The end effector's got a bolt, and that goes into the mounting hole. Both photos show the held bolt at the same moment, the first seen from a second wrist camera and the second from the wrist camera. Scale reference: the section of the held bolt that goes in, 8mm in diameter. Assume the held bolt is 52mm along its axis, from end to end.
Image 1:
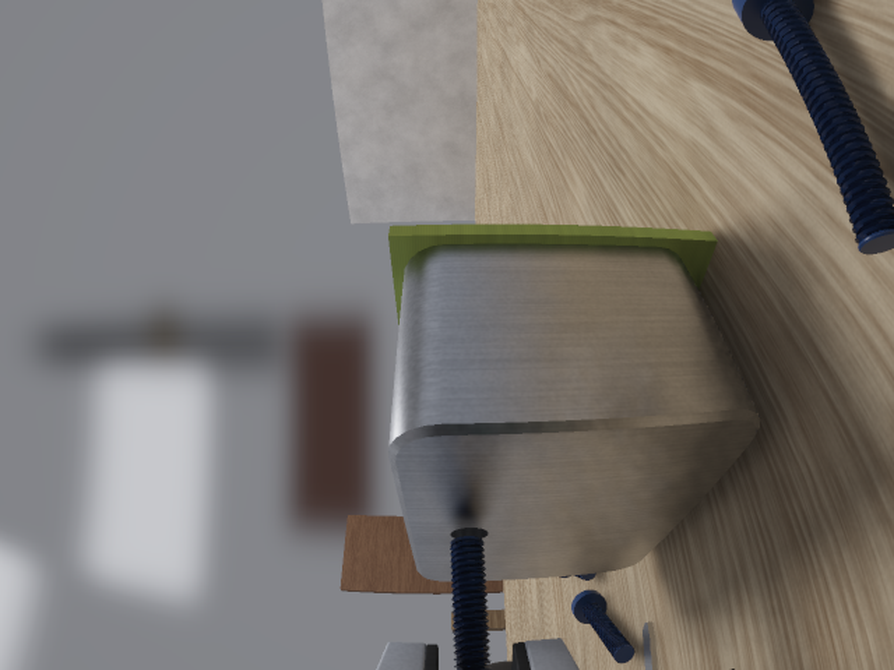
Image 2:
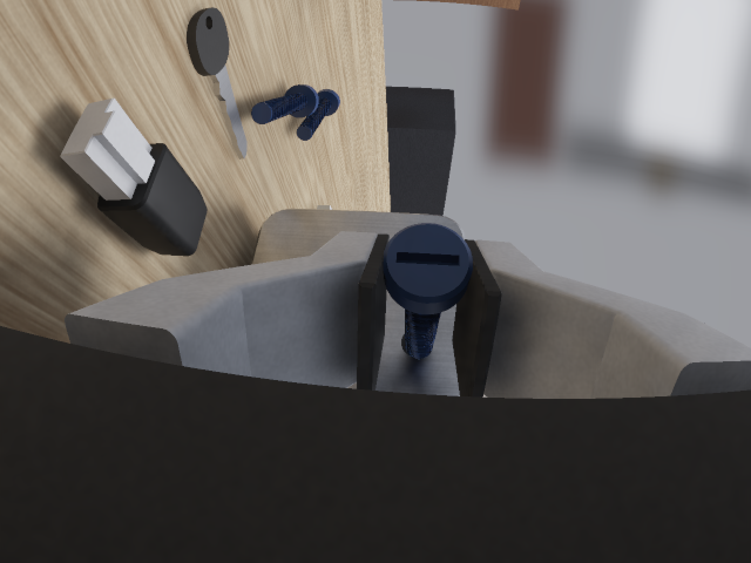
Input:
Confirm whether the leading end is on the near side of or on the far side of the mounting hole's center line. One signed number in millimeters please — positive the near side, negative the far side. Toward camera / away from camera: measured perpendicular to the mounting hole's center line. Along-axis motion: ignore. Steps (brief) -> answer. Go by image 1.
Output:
Image 1: leading end at (466, 541), mounting hole at (469, 534)
Image 2: leading end at (419, 346), mounting hole at (416, 342)
Let g be the gap along the axis, d the offset away from image 1's camera, and s the offset to the right in image 1
s ≈ -0.6 mm
In image 1 it looks 1.7 mm out along the axis: 0.94 g + 0.35 d = 1.7
In image 2 it looks -0.9 mm out along the axis: 0.3 g + 0.95 d - 0.11 s = -0.9
Solving: g = 2.5 mm, d = -1.8 mm
So: 1.8

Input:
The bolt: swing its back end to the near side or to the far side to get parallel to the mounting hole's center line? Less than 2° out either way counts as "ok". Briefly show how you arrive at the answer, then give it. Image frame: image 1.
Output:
If it were straight, the bolt would be seen about 71° from end-on
It's seen about 70° from end-on
Its back end leans 71 - 70 = 1° to the near side, so its leading end points to the far side
So: ok
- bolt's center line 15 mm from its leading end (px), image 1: (469, 603)
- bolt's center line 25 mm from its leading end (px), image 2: (422, 315)
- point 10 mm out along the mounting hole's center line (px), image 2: (418, 331)
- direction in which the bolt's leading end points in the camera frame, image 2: [0.07, 0.42, 0.90]
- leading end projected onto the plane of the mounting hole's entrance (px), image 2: (418, 348)
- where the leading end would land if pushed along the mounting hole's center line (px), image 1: (466, 531)

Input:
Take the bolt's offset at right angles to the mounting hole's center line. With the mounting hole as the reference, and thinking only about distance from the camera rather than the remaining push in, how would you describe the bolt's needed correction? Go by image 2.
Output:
Further from the camera

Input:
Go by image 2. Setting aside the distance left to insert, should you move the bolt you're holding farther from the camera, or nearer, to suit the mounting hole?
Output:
Farther
